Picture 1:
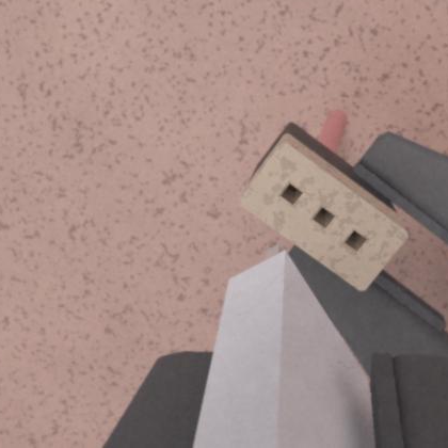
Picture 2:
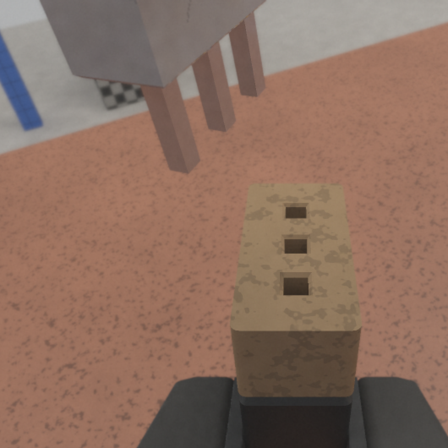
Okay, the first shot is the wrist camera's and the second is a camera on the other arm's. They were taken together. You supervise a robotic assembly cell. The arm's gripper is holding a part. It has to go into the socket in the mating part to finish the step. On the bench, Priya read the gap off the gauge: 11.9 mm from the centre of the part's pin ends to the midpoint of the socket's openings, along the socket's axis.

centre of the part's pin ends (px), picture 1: (300,289)
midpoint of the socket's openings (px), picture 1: (323,218)
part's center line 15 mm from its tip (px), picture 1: (300,378)
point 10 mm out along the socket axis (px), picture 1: (325,242)
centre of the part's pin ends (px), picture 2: (222,125)
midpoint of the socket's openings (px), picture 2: (295,243)
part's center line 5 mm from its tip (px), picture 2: (207,60)
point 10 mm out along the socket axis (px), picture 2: (295,143)
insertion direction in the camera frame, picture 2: [0.00, 0.79, 0.61]
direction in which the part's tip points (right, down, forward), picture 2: [0.10, 0.72, 0.69]
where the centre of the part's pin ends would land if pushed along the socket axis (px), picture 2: (234,247)
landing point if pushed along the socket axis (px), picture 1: (302,254)
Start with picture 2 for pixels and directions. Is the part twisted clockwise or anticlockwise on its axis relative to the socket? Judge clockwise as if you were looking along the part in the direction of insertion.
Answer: clockwise
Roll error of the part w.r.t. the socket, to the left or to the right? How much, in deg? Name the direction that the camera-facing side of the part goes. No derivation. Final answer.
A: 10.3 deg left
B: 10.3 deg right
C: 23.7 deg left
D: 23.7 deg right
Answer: C
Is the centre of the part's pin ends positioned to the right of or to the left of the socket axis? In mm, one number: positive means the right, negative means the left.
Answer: -5.5
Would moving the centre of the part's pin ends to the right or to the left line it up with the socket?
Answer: right
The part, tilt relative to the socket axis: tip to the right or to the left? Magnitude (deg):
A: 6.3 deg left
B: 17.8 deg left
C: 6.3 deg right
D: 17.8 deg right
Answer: C
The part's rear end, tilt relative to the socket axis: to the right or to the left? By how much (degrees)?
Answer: left, 6.3 deg
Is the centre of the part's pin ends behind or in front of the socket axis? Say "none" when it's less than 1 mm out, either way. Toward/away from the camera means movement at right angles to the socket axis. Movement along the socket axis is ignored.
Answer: none
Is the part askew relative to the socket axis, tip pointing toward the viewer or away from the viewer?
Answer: away
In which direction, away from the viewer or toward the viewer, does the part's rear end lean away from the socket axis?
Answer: toward
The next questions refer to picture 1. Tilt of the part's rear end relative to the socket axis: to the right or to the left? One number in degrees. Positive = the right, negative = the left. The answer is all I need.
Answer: 1.4
